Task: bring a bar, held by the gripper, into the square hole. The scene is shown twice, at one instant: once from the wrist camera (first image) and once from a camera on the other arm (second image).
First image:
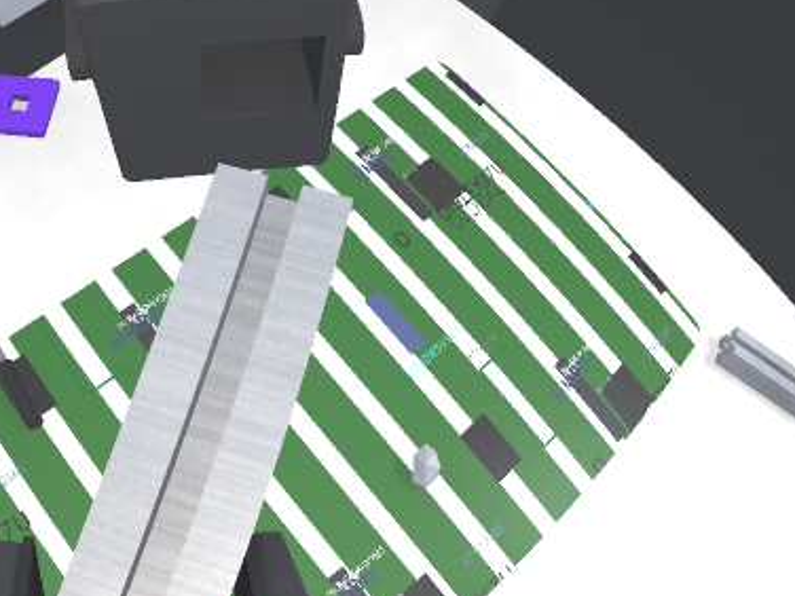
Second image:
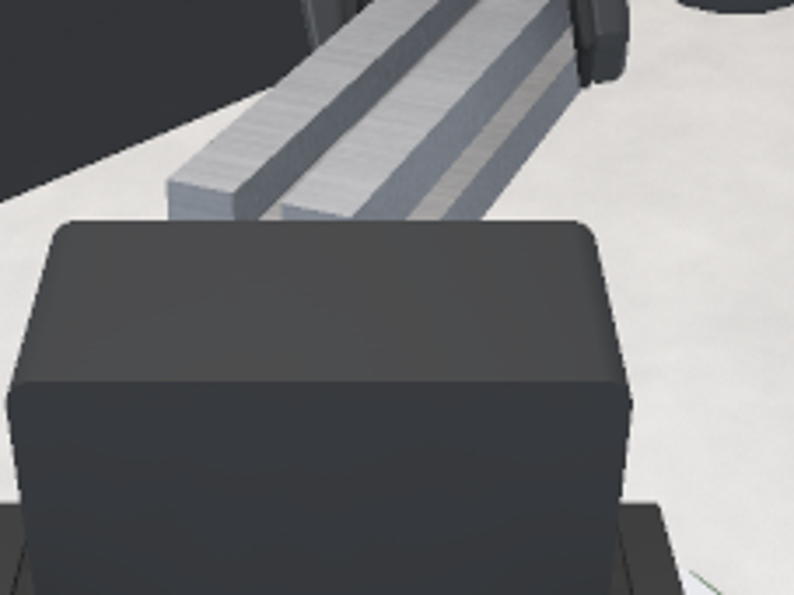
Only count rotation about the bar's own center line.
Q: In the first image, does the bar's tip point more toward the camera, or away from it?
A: Away

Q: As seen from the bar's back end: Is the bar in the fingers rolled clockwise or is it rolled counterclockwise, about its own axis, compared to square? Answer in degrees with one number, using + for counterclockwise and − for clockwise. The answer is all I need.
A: +10
